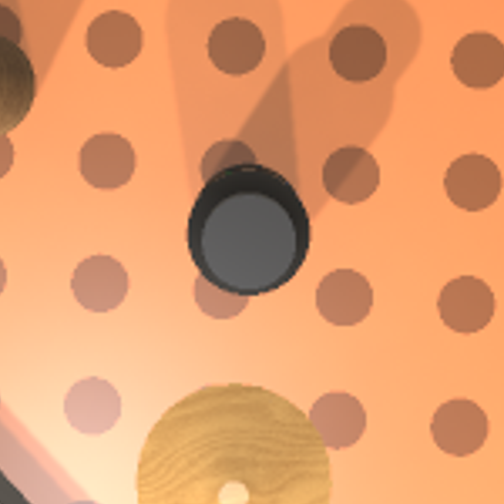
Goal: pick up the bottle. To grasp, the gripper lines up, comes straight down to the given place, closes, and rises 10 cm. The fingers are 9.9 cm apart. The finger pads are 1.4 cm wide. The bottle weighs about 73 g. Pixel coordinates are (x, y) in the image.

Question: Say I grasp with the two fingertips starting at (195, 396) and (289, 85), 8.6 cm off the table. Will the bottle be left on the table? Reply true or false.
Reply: false
